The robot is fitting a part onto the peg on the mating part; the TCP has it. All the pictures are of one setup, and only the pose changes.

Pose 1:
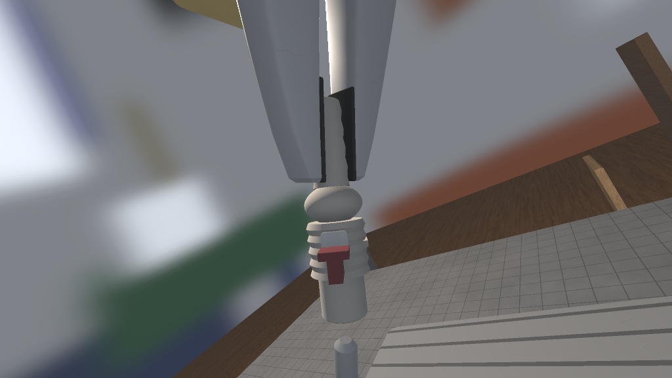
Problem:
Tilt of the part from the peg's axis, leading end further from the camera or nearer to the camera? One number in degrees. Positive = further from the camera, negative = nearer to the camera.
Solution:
-6
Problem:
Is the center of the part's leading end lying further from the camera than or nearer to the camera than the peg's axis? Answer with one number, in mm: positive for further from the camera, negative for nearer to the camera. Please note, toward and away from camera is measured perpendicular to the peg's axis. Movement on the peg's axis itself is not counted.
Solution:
0.0
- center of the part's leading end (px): (344, 312)
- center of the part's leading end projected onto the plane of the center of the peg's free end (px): (345, 339)
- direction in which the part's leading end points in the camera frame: [0.11, 0.99, -0.05]

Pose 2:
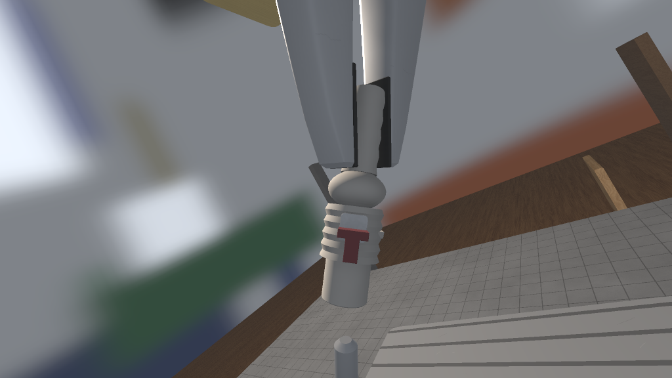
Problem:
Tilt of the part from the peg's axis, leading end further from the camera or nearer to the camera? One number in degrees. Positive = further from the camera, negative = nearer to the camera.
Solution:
-8
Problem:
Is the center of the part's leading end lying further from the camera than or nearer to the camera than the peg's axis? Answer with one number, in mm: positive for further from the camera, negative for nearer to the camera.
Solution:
-0.2
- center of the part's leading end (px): (344, 299)
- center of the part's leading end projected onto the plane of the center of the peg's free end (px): (345, 340)
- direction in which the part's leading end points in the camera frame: [-0.12, 0.99, -0.08]

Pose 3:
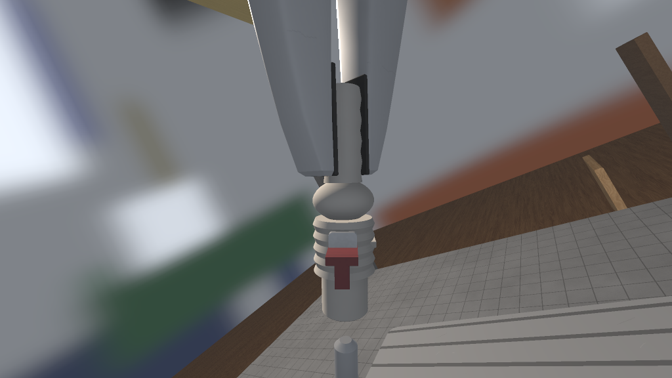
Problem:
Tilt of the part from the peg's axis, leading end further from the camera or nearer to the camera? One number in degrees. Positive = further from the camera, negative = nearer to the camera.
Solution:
1
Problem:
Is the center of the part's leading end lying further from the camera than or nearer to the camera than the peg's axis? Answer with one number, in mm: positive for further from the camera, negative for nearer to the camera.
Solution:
0.0
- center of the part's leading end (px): (345, 308)
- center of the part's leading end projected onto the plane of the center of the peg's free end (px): (345, 339)
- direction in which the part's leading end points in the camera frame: [0.02, 1.00, 0.07]

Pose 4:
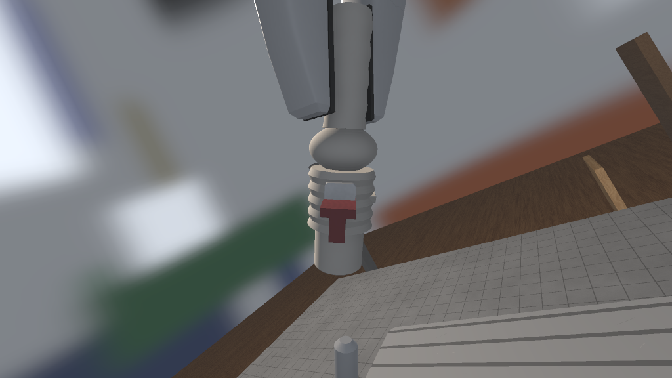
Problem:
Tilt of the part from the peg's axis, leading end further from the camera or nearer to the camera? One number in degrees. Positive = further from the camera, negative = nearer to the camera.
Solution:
10
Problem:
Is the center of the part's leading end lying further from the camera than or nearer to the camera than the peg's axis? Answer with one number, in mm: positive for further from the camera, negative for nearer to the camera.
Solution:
-1.6
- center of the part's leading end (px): (337, 262)
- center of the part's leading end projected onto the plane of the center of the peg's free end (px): (339, 343)
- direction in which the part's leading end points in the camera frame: [-0.04, 0.97, 0.22]

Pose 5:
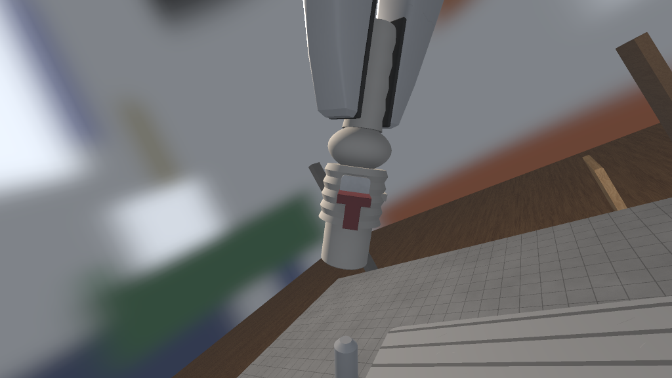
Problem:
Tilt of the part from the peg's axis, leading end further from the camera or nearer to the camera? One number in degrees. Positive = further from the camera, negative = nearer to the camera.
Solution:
4
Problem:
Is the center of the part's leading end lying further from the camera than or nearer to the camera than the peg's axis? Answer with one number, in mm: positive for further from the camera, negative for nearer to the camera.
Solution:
0.0
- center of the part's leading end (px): (343, 259)
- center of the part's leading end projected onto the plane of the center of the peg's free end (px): (345, 339)
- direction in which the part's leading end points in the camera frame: [-0.13, 0.98, 0.12]

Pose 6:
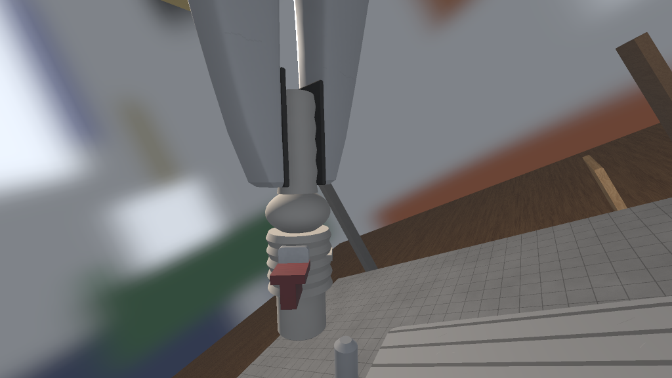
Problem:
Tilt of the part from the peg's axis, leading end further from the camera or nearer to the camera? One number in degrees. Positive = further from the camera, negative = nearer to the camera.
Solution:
0
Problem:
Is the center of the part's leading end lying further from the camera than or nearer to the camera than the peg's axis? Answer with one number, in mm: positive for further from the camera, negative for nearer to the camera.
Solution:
-3.2
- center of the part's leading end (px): (302, 325)
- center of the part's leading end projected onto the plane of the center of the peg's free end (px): (303, 349)
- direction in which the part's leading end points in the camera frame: [0.03, 1.00, 0.06]

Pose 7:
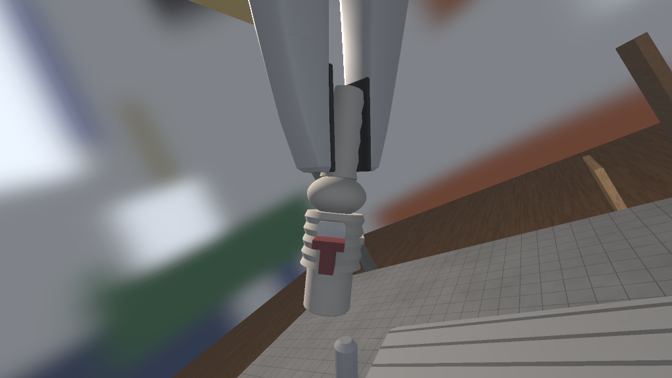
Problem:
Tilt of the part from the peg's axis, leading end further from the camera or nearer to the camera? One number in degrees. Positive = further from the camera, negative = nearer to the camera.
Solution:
-5
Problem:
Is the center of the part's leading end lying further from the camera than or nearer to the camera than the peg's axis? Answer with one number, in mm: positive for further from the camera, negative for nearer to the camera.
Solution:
-1.0
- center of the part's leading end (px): (326, 306)
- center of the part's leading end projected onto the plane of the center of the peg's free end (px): (327, 342)
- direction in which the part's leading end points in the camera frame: [-0.09, 0.99, -0.04]

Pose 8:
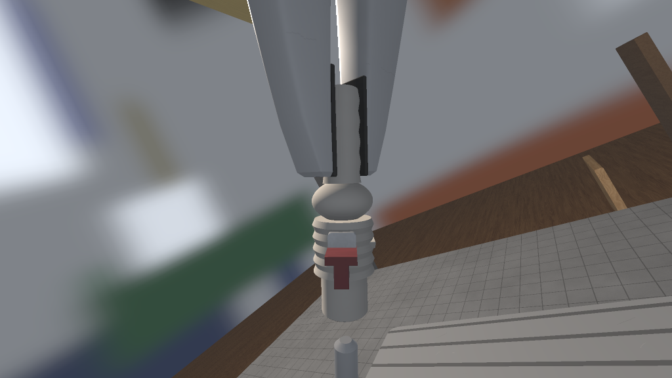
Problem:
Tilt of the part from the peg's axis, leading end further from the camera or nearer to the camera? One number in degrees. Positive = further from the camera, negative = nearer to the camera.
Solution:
0
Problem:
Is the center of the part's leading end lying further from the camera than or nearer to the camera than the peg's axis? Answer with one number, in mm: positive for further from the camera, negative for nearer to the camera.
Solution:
0.0
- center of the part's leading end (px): (344, 309)
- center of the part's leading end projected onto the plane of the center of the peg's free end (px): (345, 339)
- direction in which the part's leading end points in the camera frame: [0.03, 1.00, 0.06]
